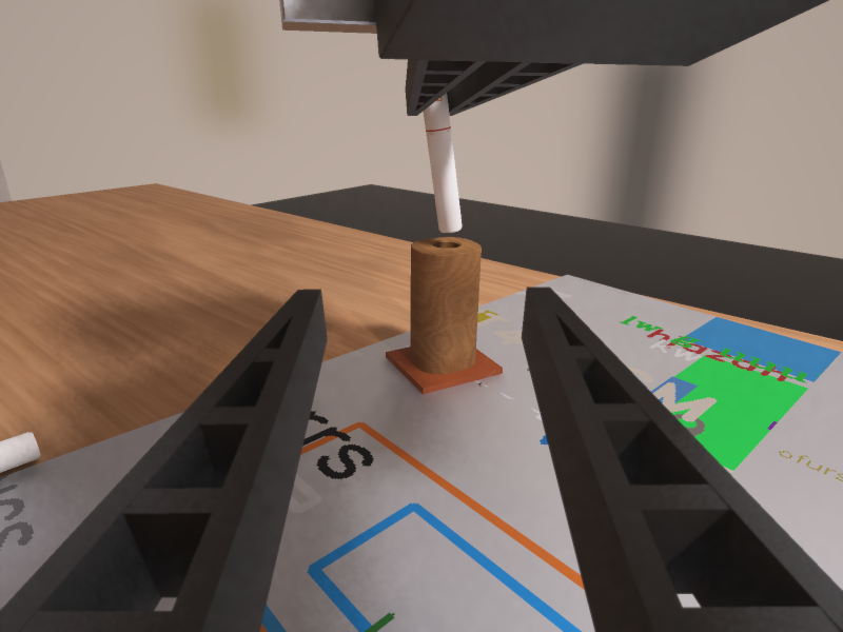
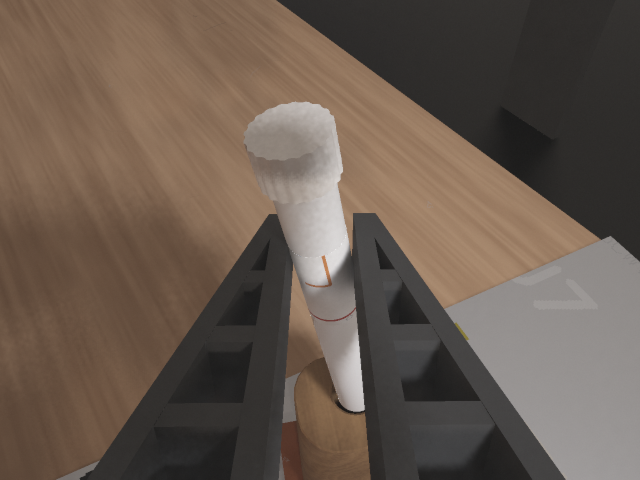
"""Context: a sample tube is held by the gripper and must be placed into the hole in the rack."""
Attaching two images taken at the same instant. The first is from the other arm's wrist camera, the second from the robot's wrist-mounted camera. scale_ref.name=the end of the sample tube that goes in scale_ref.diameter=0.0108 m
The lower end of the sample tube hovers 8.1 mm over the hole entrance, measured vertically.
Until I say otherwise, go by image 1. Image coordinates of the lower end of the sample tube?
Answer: [450, 229]

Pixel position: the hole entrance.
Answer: [446, 244]

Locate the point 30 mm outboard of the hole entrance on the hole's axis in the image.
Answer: [448, 180]

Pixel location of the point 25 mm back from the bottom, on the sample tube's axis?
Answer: [444, 175]

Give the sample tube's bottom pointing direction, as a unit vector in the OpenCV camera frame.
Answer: [0.14, 0.90, 0.42]

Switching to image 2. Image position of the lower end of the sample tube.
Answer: [357, 393]

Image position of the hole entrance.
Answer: [354, 390]

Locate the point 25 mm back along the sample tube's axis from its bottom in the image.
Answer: [345, 347]

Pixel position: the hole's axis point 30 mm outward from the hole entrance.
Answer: [359, 336]

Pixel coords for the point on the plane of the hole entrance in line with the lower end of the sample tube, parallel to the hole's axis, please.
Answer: [356, 406]

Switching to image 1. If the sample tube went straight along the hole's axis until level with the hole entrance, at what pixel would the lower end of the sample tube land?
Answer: [450, 246]

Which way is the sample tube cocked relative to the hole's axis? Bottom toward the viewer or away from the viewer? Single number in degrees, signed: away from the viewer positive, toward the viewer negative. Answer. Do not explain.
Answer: 3

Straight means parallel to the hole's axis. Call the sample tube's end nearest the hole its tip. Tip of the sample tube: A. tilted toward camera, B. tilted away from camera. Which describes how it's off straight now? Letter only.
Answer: B

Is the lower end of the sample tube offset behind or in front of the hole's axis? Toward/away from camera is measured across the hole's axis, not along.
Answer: in front

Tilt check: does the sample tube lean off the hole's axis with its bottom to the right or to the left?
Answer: right

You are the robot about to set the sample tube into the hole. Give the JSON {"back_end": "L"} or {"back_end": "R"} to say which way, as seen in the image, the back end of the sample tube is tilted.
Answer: {"back_end": "L"}
